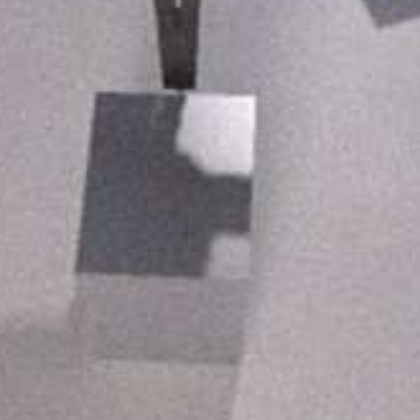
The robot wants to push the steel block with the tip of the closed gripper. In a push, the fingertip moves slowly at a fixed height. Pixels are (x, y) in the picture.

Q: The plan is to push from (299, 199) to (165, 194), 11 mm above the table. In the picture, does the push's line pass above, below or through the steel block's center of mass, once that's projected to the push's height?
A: Above it

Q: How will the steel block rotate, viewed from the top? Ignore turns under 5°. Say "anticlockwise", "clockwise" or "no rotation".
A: anticlockwise
